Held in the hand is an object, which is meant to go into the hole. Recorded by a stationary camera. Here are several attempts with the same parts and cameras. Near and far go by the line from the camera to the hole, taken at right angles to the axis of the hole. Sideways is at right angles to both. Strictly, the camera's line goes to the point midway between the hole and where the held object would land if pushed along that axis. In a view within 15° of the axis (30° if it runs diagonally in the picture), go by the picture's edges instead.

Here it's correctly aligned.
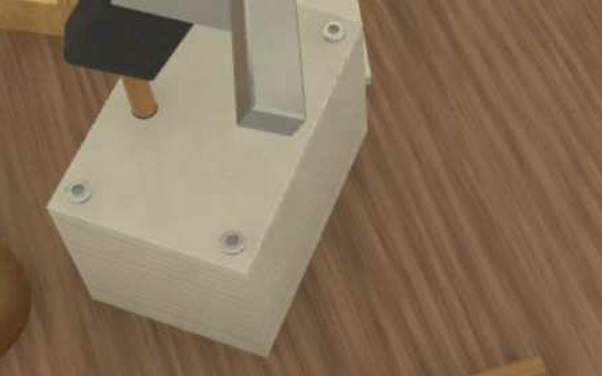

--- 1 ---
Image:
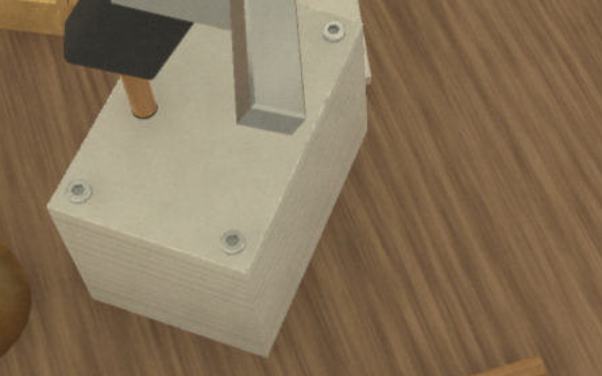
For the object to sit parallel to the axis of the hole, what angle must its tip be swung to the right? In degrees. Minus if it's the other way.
0
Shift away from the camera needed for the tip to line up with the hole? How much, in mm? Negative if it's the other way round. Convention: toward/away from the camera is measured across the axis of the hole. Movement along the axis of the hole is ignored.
0
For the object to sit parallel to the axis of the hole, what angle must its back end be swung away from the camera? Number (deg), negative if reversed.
0

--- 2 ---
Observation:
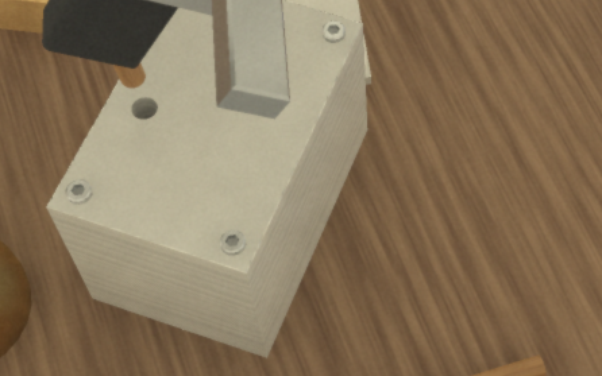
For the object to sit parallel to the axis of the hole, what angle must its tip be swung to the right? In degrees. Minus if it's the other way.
-3
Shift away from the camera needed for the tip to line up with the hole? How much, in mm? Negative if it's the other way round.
-2
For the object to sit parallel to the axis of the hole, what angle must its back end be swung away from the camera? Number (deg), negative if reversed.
+5

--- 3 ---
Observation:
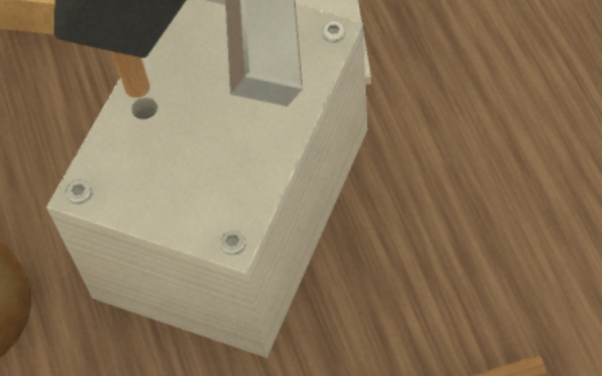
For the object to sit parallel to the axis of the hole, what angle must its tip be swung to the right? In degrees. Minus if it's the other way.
0
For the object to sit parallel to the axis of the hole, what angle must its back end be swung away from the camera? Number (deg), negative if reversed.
0

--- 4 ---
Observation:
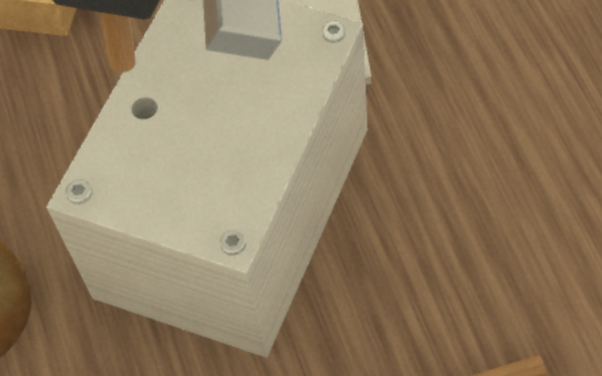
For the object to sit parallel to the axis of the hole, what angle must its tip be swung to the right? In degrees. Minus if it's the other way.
+6
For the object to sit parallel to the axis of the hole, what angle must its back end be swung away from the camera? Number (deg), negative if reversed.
-1

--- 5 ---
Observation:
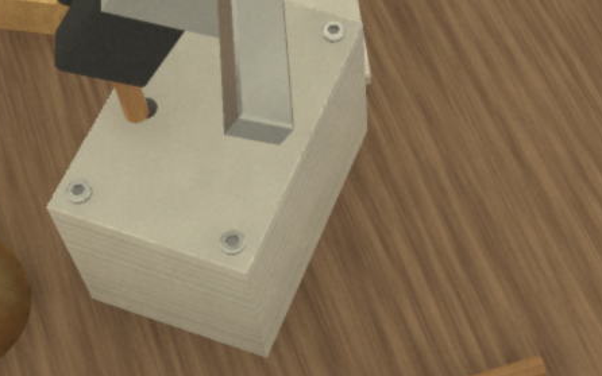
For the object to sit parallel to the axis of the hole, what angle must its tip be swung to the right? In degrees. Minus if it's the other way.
0
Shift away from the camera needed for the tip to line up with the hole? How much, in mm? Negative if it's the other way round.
+1
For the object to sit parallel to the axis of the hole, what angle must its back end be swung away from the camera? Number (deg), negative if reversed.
0

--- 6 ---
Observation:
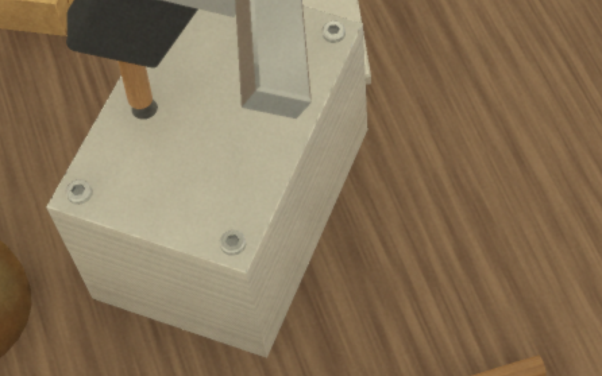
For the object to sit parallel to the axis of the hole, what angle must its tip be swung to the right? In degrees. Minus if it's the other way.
+3
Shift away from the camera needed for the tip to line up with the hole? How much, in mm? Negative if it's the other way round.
-1
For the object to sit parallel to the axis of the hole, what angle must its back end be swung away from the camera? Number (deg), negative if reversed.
0

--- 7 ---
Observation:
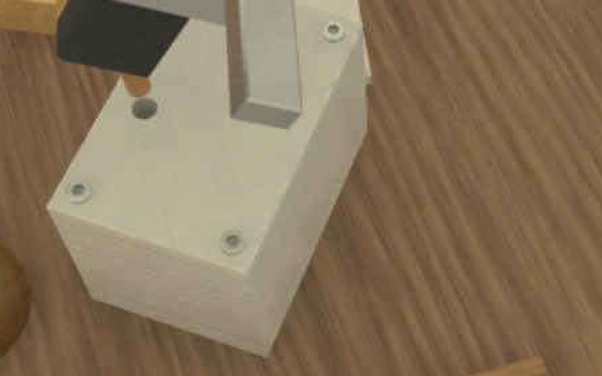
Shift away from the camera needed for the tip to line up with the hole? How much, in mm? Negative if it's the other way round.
-2
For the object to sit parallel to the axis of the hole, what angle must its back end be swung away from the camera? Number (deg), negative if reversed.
+5
